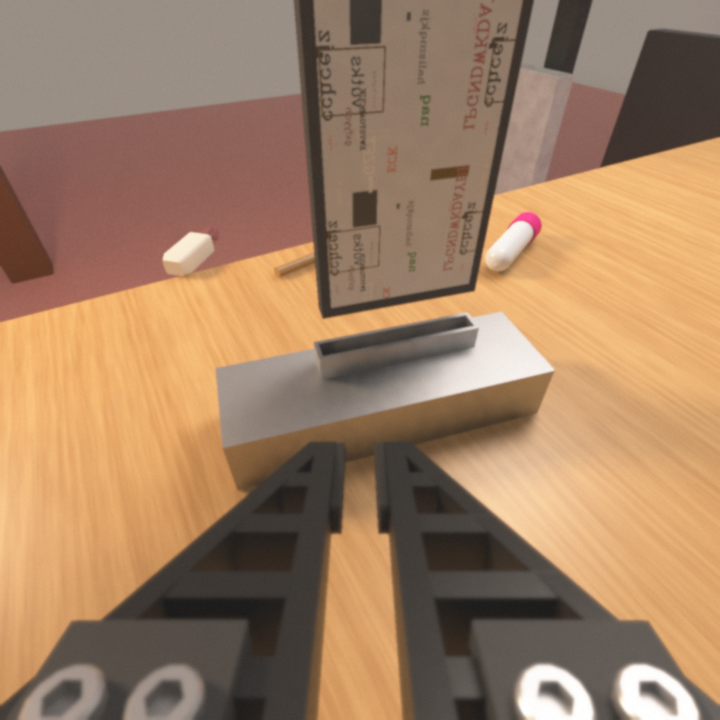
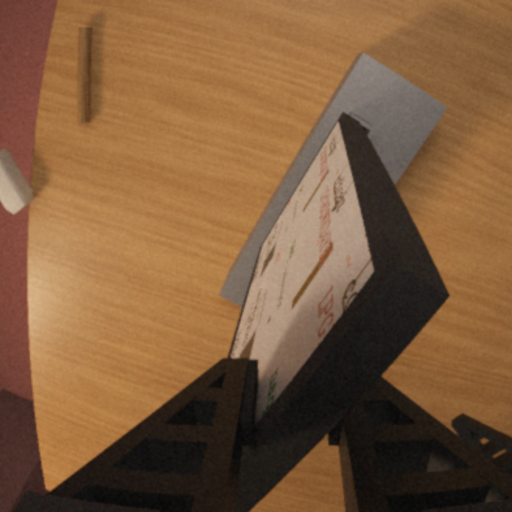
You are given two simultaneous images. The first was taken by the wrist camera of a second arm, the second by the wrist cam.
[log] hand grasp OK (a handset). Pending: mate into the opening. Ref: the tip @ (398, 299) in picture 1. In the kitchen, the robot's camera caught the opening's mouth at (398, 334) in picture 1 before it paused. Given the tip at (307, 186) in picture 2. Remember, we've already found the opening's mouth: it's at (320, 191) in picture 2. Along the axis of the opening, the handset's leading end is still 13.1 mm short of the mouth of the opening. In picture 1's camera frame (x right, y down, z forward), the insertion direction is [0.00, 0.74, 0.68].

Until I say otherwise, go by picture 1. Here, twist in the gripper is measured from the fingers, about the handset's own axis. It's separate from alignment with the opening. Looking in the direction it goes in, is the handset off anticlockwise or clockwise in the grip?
clockwise
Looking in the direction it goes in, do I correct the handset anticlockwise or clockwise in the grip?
anticlockwise
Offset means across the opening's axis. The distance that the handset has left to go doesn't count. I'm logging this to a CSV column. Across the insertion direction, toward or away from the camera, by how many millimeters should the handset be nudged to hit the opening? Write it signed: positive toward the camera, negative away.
8
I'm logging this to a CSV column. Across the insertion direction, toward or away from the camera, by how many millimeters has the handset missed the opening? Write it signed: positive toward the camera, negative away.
-8
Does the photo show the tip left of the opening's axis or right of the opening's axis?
Left
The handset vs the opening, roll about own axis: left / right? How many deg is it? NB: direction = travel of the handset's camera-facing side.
0.0°
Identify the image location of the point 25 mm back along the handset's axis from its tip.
(402, 248)
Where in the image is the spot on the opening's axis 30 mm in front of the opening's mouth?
(402, 276)
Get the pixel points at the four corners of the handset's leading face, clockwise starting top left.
(318, 308), (466, 282), (474, 291), (322, 319)
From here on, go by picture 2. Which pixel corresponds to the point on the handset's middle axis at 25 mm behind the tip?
(305, 205)
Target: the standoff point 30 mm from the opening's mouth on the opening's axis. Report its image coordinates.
(320, 213)
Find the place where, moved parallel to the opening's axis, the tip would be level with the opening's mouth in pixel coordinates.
(308, 178)
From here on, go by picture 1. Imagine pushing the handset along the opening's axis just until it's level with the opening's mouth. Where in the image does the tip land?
(396, 323)
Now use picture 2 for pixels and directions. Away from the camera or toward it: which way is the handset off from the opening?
toward
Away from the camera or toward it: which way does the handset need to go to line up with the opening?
away
